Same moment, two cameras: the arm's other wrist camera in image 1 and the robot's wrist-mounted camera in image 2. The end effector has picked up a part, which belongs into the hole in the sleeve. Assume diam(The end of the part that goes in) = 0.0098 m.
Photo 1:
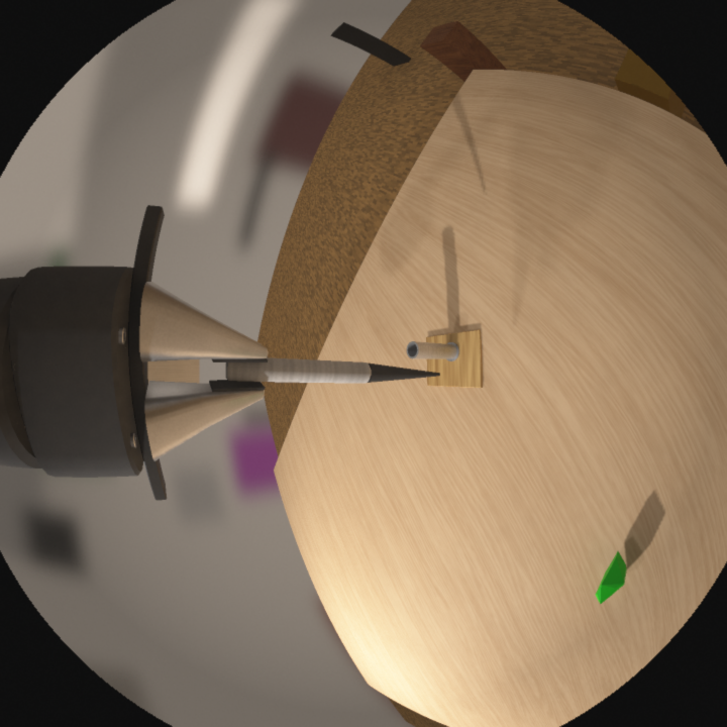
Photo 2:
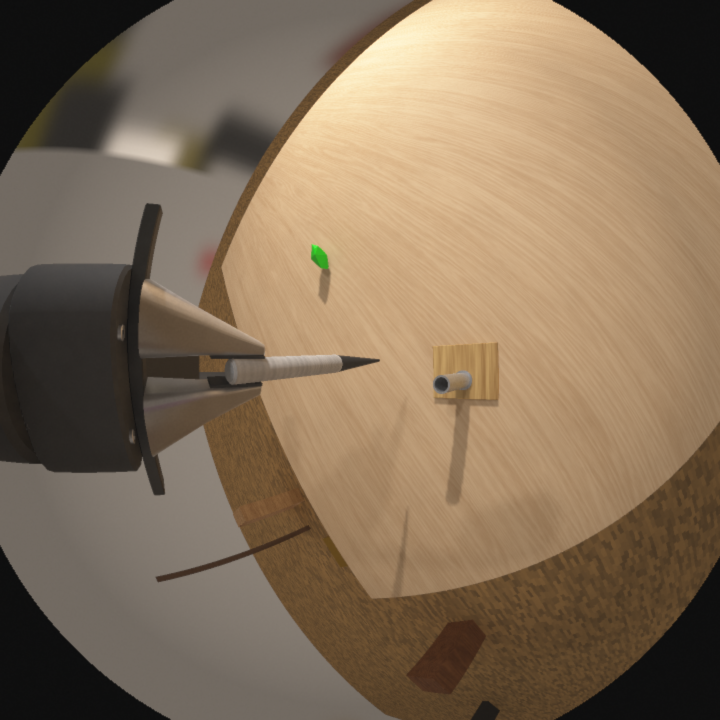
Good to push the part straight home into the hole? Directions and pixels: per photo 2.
Not yet. Tilt the part's tail end 3.2 degrees toward the top of the picture and 6.9 degrees further from the camera, pivoting on its leading end. Shift the part 19.8 mm toward the bottom of the picture and 39.6 mm nearer to the camera. Then slide it straight in.
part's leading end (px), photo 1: (439, 374)
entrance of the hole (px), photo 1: (412, 350)
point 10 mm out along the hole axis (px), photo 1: (402, 349)
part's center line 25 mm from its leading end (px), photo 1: (405, 373)
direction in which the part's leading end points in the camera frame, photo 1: [0.89, 0.04, 0.46]
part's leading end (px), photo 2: (378, 360)
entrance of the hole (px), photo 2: (441, 384)
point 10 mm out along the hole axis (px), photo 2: (435, 385)
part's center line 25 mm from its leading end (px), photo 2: (359, 361)
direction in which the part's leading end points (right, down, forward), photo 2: [0.55, -0.04, 0.84]
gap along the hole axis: 18.2 mm
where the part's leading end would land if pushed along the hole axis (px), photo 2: (392, 360)
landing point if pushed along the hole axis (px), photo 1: (456, 373)
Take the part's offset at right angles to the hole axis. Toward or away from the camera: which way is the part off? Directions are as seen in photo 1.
Toward the camera
